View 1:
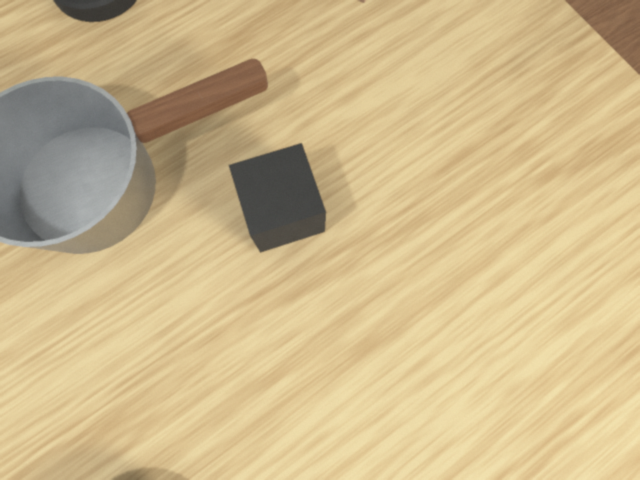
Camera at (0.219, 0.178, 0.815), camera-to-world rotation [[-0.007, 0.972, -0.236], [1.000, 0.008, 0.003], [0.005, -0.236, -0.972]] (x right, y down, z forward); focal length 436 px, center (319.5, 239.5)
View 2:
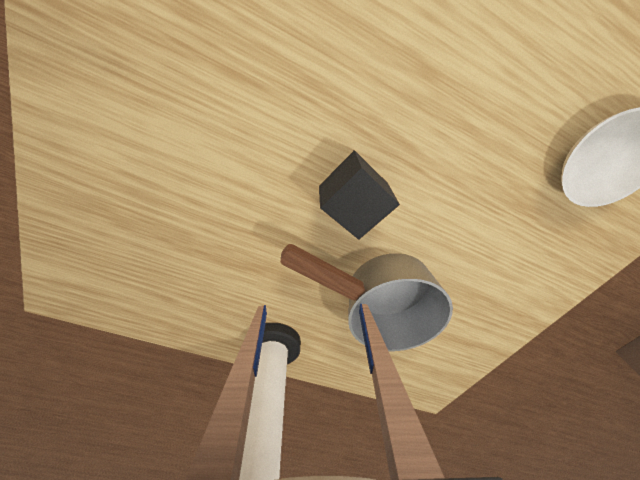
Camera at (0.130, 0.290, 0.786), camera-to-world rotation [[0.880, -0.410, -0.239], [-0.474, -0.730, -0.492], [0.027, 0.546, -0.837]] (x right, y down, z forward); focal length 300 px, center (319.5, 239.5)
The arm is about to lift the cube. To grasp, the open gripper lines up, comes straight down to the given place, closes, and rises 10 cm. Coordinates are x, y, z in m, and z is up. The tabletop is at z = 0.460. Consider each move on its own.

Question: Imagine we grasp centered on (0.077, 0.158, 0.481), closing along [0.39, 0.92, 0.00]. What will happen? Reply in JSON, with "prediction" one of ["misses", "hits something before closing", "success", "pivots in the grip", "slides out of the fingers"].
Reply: {"prediction": "slides out of the fingers"}

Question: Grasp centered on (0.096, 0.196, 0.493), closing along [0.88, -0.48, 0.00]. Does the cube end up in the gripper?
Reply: No
